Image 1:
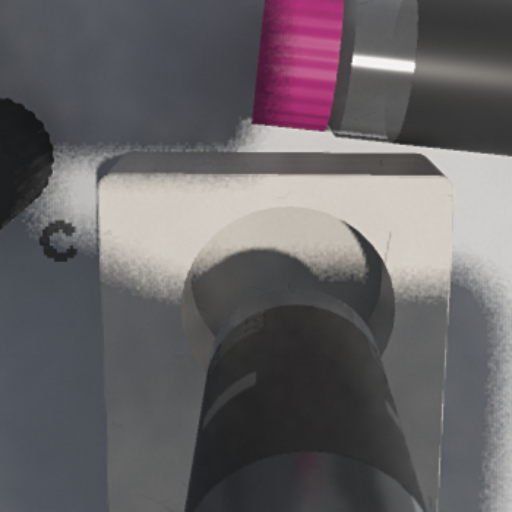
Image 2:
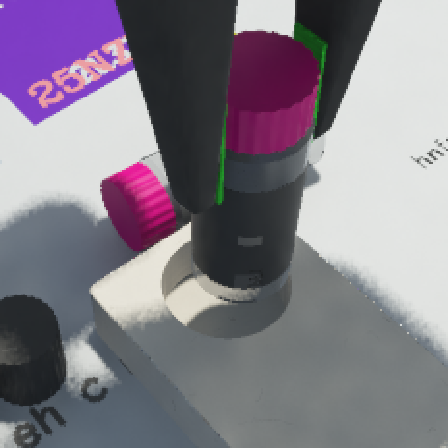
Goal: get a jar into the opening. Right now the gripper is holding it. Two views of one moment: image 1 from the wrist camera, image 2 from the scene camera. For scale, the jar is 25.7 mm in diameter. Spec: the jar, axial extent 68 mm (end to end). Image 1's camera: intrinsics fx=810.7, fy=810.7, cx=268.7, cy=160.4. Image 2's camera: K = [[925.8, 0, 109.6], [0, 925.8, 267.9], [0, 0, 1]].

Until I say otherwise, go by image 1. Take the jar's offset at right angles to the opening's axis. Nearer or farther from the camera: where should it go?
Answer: nearer

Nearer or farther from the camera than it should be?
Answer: farther

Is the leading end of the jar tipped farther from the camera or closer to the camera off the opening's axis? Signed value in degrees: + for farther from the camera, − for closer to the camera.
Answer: -1
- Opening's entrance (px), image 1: (288, 310)
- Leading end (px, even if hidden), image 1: (294, 363)
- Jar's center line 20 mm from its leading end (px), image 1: (298, 432)
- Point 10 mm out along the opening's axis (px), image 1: (289, 334)
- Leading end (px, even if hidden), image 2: (239, 266)
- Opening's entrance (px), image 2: (226, 283)
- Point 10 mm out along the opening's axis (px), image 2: (227, 261)
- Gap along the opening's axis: 11.4 mm
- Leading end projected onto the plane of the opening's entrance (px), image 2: (237, 291)
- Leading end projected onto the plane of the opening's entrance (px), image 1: (292, 333)

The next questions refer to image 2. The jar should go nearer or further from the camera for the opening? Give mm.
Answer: Further, 2.4 mm.

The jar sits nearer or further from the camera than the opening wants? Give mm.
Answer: Nearer, 2.4 mm.
